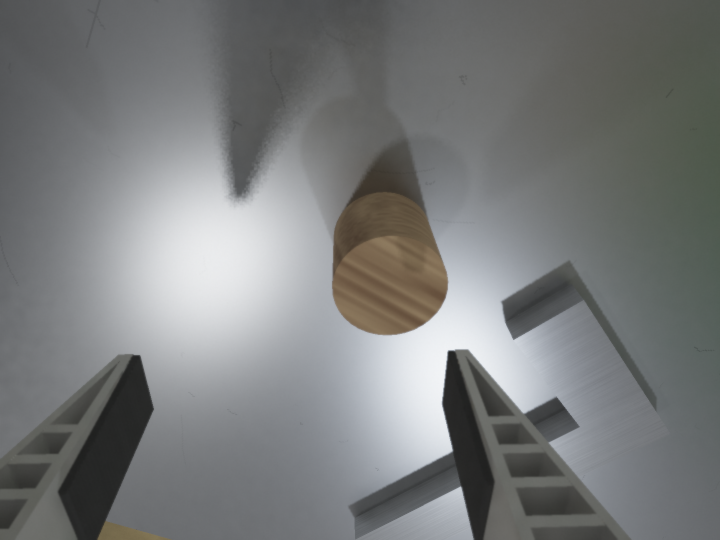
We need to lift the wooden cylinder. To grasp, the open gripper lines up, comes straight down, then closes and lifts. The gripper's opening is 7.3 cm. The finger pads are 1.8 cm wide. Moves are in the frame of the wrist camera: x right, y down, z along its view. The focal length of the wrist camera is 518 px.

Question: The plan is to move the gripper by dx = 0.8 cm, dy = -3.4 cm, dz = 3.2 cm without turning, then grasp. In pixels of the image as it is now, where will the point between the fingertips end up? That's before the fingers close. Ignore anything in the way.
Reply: (336, 247)

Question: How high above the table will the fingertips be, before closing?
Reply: 1.5 cm

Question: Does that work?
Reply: Yes.

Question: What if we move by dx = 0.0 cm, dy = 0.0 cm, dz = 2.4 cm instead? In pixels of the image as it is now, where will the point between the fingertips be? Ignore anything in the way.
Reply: (306, 362)
